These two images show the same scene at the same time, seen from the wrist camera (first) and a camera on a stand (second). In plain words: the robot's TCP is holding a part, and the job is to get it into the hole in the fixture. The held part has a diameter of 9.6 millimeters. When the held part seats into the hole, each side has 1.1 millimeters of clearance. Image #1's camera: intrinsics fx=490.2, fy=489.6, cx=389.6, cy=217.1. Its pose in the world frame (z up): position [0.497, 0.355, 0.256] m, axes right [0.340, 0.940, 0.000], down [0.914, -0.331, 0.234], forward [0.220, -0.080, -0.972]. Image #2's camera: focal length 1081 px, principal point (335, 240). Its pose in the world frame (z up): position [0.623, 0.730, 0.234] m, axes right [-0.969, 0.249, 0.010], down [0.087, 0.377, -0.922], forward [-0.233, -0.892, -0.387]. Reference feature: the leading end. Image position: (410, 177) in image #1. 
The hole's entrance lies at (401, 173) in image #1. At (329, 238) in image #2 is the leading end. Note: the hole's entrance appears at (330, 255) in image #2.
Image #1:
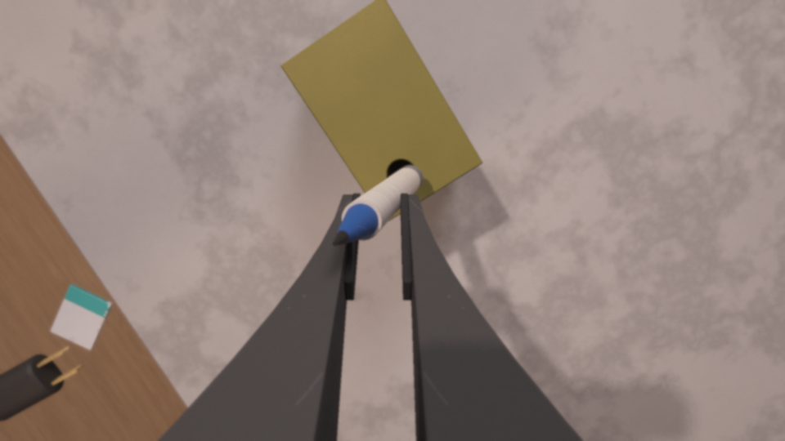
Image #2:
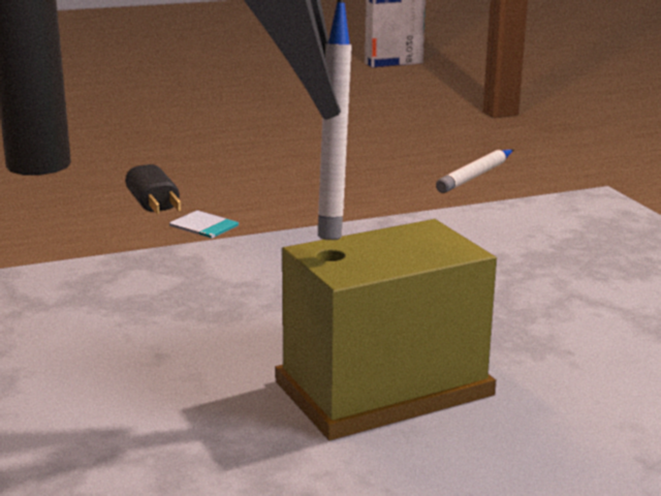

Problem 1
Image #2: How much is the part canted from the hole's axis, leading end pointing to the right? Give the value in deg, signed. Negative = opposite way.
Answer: -2
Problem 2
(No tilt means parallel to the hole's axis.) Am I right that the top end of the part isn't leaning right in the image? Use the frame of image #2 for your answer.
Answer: No
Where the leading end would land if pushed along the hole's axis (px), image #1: (410, 174)
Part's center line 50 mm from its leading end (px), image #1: (383, 201)
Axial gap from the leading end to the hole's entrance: 8.7 mm
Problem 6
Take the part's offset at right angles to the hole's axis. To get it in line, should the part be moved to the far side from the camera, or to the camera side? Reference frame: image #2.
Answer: To the far side from the camera, 3.4 mm.
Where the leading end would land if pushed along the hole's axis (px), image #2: (329, 258)
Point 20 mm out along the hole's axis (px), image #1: (402, 182)
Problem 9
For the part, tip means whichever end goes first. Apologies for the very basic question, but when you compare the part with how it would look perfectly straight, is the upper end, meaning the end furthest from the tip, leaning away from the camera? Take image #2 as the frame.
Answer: Yes
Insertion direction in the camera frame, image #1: [0.00, -0.23, 0.97]
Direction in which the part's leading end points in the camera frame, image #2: [-0.05, 0.98, 0.20]
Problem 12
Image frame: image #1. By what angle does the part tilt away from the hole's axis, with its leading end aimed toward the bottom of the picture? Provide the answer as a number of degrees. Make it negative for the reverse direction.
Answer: 1
